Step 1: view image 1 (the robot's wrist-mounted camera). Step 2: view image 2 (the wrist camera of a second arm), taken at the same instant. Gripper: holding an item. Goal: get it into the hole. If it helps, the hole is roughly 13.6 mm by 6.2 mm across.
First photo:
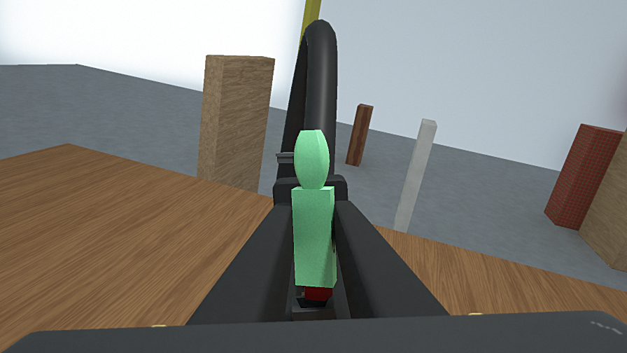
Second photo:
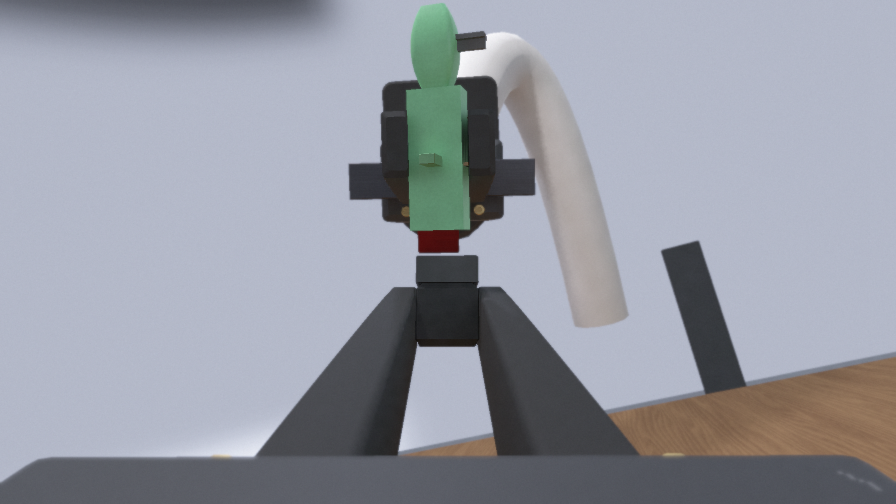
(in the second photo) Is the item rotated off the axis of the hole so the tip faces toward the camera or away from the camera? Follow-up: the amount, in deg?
Away, 15°

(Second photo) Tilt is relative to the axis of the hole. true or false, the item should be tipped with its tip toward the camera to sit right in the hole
true

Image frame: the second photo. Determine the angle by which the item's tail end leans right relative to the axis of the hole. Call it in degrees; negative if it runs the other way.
-1

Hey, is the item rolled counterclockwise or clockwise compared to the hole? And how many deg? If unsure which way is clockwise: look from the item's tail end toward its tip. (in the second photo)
Clockwise, 15°

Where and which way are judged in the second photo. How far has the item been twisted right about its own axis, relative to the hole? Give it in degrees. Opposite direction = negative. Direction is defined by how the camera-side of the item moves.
-15
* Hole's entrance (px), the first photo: x=312, y=302
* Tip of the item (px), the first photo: x=316, y=297
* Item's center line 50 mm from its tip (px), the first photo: x=312, y=172
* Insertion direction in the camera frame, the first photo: [0.05, 0.93, 0.37]
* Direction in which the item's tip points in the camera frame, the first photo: [0.04, 0.99, 0.12]
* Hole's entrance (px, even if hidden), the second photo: x=447, y=258
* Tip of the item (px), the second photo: x=440, y=252
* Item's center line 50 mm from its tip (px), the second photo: x=436, y=68
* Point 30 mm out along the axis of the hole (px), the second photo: x=446, y=156
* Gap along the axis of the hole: 1 mm
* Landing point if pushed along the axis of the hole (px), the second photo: x=440, y=257
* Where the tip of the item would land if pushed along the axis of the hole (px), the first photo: x=317, y=300

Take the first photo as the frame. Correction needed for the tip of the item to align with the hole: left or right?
Left

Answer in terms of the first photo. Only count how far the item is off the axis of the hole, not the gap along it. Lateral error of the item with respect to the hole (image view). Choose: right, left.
Right
